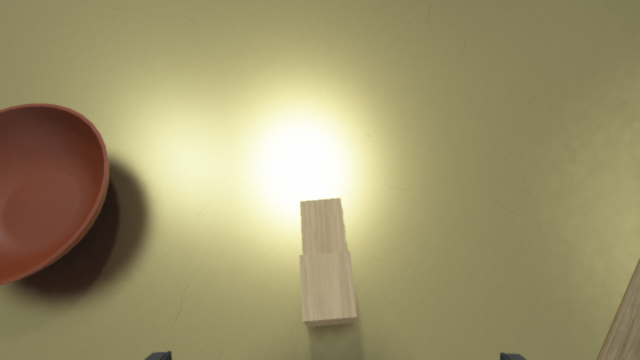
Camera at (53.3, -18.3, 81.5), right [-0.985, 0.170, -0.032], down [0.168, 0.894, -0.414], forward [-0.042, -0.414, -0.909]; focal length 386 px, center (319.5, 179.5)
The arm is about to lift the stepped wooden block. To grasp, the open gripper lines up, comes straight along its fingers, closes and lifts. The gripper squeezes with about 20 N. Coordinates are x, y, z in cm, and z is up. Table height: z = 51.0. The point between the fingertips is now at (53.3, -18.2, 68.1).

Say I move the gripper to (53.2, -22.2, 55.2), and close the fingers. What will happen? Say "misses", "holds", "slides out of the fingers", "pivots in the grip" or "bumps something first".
holds

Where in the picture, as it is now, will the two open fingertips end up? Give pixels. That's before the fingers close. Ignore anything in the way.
(247, 291) and (402, 291)

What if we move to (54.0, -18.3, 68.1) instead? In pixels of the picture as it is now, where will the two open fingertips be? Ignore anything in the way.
(150, 356) and (476, 358)

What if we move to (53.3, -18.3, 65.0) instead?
(202, 353) and (466, 354)
